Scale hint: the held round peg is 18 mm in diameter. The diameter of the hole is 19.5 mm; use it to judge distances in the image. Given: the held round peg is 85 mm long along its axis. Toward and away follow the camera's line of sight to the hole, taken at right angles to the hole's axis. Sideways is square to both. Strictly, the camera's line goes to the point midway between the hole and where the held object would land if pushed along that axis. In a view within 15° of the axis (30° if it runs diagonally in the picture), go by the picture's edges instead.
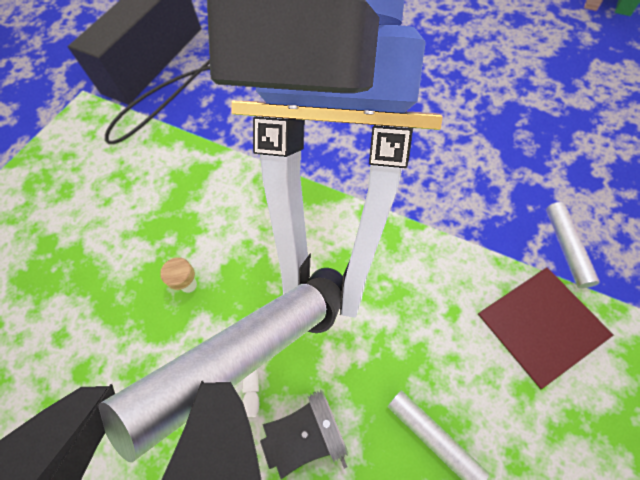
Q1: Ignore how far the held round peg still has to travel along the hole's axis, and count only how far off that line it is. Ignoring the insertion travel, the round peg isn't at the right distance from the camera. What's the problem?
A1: It's too close to the camera.
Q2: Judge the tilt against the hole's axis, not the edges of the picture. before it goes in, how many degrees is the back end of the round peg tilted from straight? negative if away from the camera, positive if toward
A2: -12°
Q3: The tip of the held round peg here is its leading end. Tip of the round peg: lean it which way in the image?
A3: Left
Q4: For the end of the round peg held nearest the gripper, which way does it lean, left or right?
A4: left
